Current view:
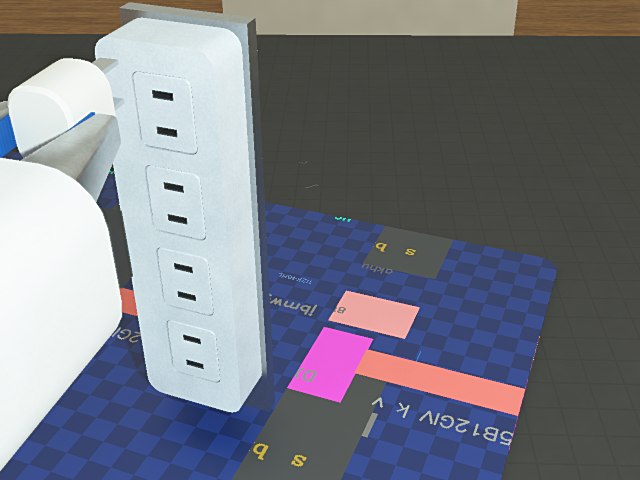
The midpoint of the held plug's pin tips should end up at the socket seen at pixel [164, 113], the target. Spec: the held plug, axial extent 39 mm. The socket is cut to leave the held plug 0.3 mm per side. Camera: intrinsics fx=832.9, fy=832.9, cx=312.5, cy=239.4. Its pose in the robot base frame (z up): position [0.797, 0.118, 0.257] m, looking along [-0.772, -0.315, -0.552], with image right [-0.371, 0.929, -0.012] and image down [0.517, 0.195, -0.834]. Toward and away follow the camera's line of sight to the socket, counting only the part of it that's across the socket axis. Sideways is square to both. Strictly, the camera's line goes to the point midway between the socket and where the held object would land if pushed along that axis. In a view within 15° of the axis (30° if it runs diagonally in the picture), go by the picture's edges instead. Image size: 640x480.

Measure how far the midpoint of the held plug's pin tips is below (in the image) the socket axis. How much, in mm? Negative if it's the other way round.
-17.6
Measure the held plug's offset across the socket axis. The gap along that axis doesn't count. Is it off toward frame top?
Yes
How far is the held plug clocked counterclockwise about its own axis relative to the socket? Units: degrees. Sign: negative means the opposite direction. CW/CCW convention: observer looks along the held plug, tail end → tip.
0
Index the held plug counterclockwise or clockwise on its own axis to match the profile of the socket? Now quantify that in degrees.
0°
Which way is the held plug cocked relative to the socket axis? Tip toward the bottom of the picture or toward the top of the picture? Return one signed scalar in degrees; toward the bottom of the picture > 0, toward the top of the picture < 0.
-2
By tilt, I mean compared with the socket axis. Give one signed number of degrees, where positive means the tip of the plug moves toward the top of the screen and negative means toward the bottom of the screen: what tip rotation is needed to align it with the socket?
-2
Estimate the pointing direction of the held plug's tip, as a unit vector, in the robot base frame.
[-1.00, -0.06, 0.00]
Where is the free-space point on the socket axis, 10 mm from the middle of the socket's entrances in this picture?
[148, 126]
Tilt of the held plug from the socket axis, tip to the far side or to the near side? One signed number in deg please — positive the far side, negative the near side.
3
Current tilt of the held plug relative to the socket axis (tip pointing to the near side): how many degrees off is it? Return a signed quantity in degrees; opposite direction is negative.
-3
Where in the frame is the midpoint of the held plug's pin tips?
[112, 80]
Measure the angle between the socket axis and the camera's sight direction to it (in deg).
40
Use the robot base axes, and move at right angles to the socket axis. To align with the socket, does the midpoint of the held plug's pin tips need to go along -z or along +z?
-z
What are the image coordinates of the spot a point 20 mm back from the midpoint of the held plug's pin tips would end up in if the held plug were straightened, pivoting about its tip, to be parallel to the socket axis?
[74, 105]
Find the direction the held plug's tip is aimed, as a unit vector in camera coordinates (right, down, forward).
[0.31, -0.53, 0.79]
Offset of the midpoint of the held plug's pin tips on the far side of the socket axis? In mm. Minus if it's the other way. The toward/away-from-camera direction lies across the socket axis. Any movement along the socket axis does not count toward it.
1.5
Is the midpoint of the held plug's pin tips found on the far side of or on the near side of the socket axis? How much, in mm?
1.5 mm to the far side
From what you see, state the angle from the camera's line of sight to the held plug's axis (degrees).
39
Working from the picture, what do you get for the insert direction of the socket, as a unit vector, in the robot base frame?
[-1.00, 0.00, 0.00]
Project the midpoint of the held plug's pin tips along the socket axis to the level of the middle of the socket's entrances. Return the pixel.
[127, 70]
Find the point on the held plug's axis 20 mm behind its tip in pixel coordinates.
[78, 106]
